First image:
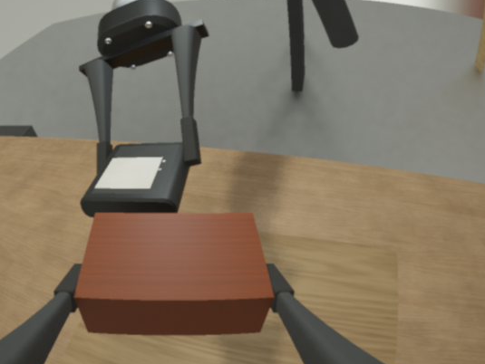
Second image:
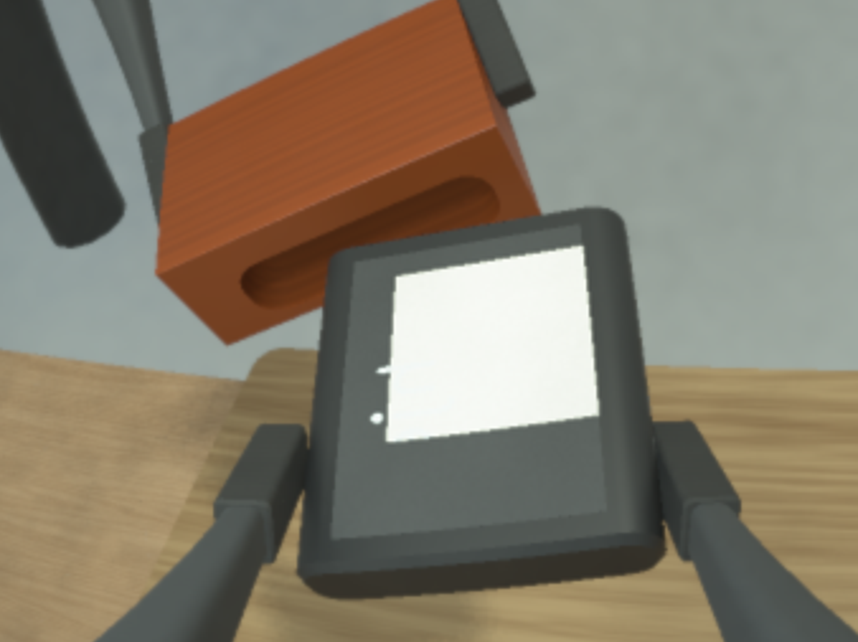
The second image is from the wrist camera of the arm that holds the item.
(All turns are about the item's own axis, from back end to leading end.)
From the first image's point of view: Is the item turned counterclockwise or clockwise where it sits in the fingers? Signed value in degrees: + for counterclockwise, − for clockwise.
-14

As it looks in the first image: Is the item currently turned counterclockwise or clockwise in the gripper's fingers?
Clockwise

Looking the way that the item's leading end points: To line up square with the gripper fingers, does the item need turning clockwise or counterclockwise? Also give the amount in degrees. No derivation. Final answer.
14 deg clockwise
